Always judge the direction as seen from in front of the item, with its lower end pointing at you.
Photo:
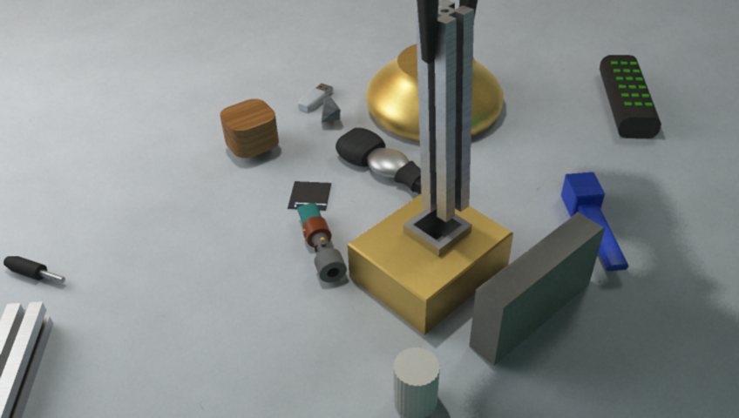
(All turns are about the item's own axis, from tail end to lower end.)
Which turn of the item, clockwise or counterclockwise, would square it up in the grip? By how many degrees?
0°
